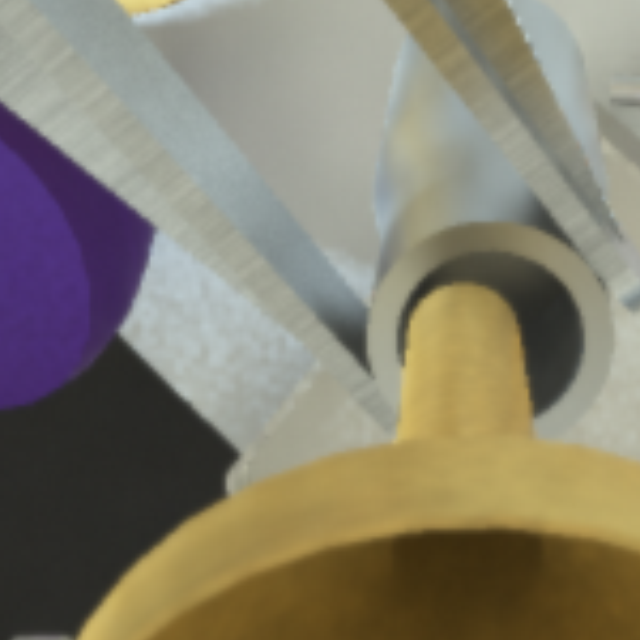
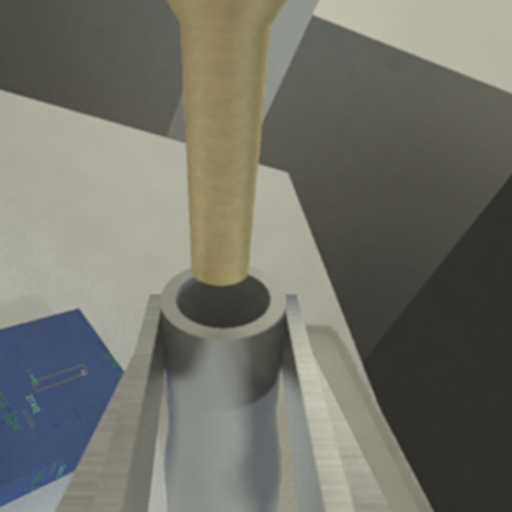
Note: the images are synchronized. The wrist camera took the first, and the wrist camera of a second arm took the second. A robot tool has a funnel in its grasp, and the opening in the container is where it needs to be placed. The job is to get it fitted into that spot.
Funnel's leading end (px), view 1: (463, 335)
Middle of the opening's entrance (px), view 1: (490, 341)
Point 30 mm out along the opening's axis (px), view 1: (490, 447)
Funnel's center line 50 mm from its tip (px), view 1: (468, 577)
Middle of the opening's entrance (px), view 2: (223, 297)
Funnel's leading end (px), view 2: (220, 269)
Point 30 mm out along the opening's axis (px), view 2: (223, 175)
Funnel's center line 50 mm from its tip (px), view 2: (226, 3)
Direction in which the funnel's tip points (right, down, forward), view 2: [-0.02, 0.86, 0.51]
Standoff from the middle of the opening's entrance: 12 mm
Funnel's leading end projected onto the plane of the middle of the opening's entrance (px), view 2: (220, 313)
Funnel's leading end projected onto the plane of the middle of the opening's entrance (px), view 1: (464, 299)

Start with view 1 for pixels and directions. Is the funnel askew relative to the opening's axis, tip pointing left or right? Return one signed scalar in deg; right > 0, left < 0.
-1.3

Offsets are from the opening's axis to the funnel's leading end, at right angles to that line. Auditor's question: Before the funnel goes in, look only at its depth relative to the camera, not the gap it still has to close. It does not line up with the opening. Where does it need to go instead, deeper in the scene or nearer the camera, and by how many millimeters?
Deeper in the scene, 5 mm

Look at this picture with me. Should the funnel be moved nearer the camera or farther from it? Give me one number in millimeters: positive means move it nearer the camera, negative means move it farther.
-5 mm

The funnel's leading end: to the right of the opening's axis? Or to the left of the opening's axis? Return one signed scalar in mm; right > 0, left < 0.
-3

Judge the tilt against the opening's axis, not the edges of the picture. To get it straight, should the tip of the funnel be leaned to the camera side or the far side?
Lean it 3.7° to the far side.

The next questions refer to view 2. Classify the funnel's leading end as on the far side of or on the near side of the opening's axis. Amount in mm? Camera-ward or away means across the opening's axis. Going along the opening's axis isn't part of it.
Near side, 6 mm
